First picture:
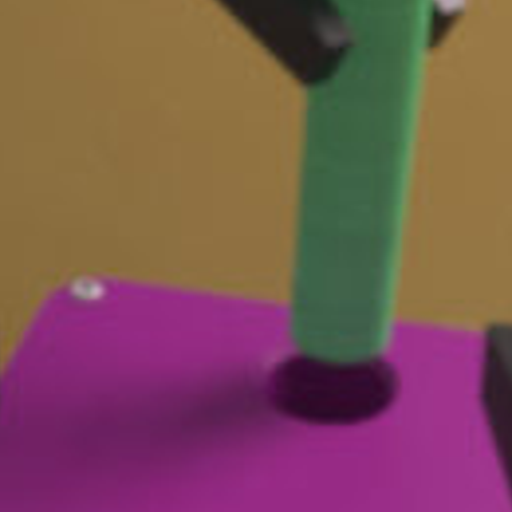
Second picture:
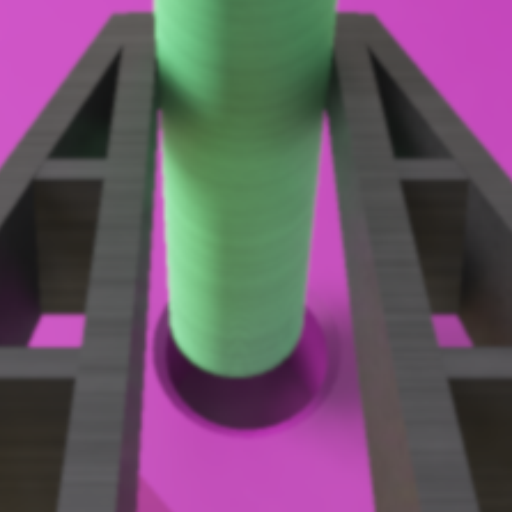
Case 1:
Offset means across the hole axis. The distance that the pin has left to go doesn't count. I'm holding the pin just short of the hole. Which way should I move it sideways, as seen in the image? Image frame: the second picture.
Right.
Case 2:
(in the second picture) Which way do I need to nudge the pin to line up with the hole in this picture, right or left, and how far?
Right, 1.1 mm
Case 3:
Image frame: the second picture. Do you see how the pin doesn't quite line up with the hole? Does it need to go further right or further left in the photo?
It needs to go further right.
